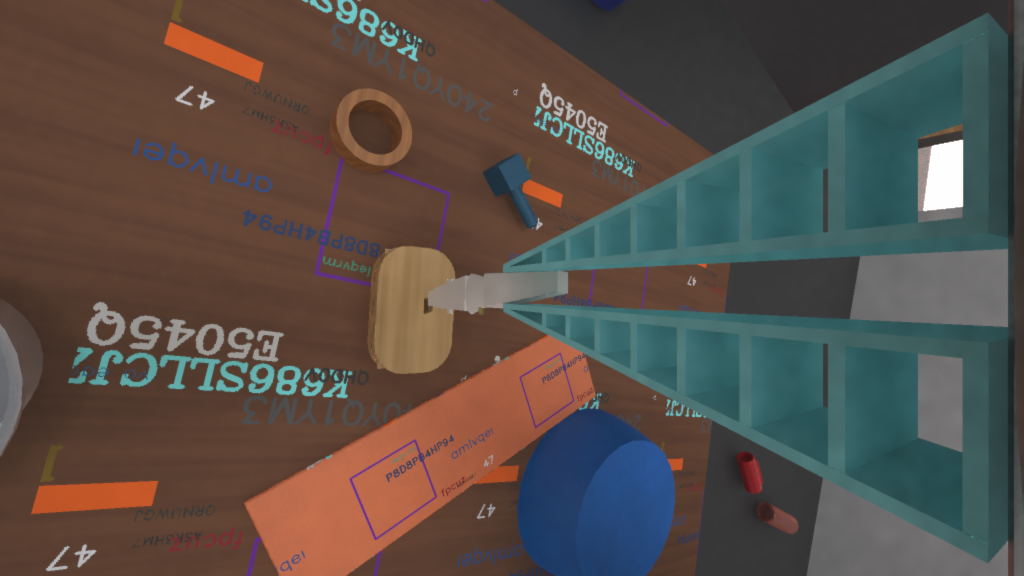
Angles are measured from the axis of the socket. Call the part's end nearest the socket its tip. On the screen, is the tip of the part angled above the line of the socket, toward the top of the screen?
No
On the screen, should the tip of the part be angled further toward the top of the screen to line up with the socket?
Yes
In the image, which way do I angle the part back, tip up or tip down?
Tip up
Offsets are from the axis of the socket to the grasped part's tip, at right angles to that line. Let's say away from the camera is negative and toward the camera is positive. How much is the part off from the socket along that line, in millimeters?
-1 mm
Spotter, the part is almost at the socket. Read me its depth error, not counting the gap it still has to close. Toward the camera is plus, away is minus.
-1 mm
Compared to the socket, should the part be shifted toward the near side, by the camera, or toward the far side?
Toward the near side, 1 mm.
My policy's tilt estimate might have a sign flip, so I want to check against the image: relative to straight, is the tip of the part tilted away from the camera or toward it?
The tip is tilted toward the camera.
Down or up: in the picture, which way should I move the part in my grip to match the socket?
down
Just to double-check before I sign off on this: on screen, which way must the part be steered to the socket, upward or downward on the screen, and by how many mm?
Downward, 3 mm
